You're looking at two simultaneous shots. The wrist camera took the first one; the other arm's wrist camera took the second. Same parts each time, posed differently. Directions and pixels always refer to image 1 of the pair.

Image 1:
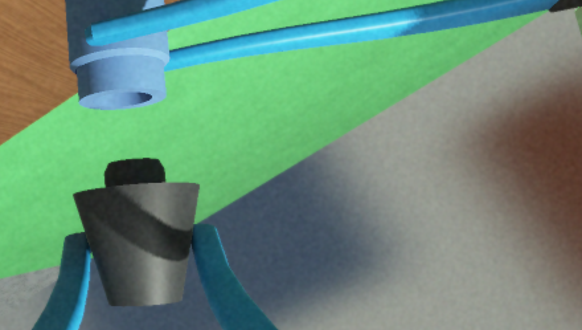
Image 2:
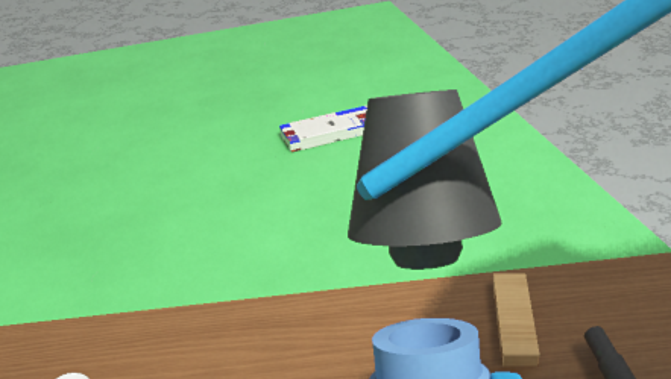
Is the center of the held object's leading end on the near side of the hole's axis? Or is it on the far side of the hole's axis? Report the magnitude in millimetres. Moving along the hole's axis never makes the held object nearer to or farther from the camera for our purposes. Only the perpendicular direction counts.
2 mm to the near side
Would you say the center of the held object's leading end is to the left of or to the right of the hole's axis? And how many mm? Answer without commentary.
1 mm right
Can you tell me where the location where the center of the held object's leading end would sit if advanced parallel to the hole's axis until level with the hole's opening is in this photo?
(128, 97)

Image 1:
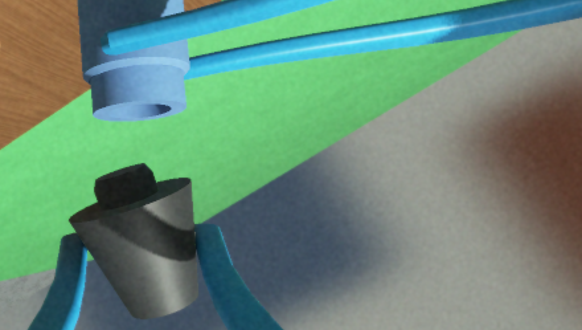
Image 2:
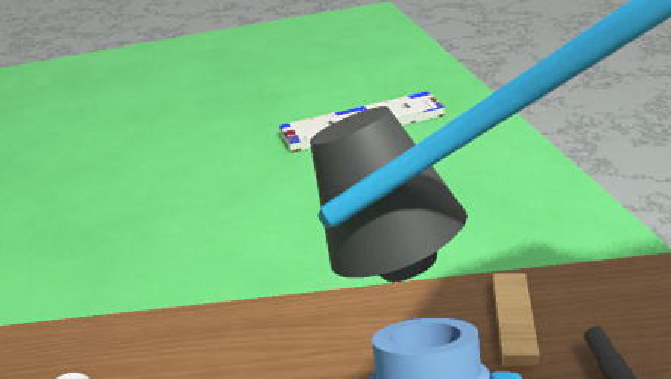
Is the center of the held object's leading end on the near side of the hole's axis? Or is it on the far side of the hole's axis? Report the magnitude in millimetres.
3 mm to the far side
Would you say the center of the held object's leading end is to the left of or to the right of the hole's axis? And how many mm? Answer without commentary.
5 mm left
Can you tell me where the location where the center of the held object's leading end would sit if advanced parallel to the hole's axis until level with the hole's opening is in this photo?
(115, 116)

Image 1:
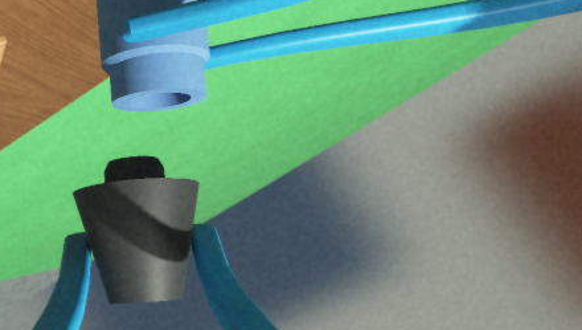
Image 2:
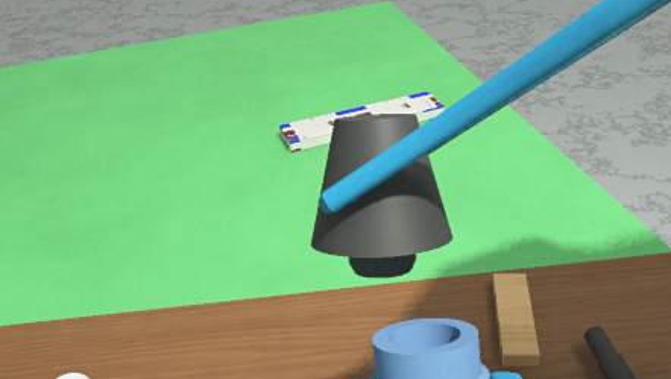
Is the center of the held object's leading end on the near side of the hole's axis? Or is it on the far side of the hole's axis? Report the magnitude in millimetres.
8 mm to the far side
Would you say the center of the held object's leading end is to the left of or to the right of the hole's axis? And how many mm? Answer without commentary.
6 mm left
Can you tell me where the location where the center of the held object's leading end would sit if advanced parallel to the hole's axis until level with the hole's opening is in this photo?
(129, 112)

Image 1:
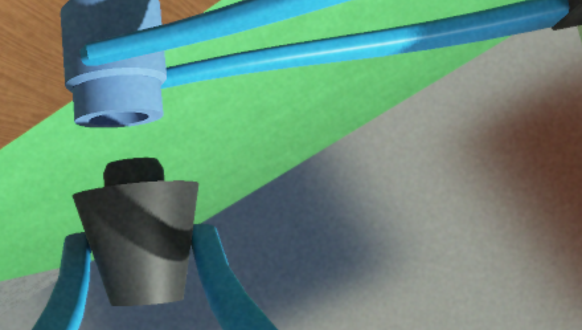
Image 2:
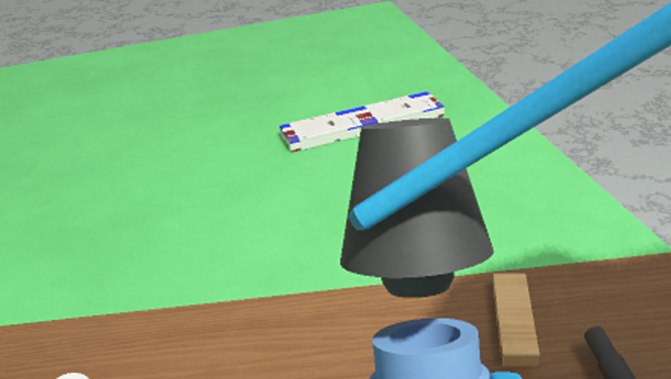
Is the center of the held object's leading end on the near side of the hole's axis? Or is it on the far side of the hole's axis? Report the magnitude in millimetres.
0 mm
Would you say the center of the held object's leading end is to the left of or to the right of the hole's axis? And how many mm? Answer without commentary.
2 mm right
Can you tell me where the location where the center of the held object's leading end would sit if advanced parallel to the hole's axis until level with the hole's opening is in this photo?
(128, 118)

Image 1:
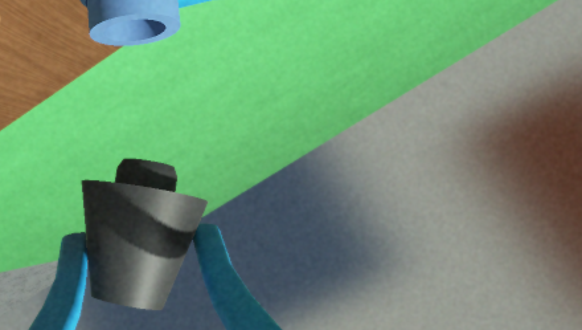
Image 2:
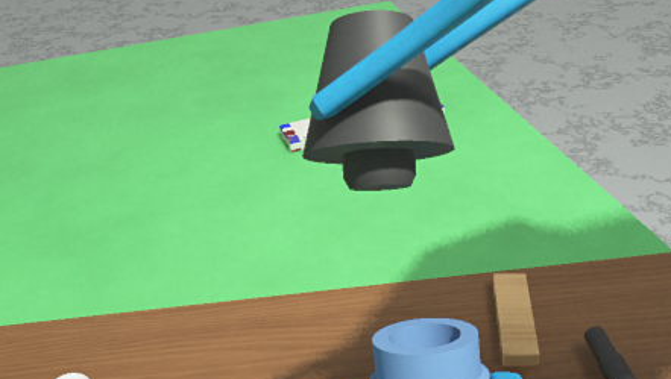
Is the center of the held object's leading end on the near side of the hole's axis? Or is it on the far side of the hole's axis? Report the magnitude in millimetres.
6 mm to the far side
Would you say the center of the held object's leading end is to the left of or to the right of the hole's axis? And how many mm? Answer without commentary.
0 mm
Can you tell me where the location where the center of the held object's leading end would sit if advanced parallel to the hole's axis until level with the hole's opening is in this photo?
(137, 39)

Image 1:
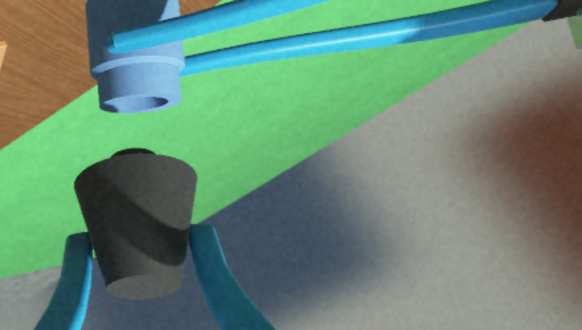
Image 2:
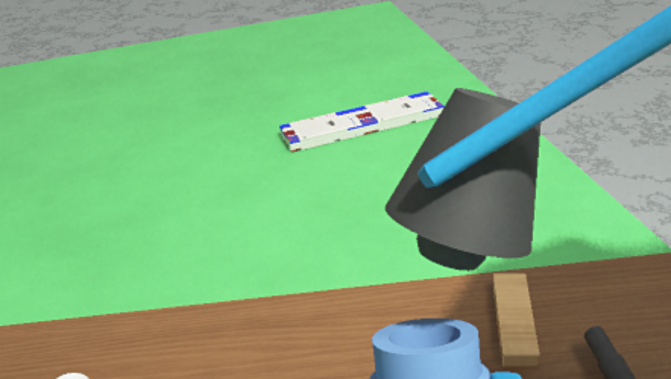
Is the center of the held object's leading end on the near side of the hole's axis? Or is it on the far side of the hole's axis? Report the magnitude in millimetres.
5 mm to the near side
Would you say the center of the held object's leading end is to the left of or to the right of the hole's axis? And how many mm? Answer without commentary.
3 mm left
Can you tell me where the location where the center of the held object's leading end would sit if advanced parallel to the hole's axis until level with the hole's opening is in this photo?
(128, 100)
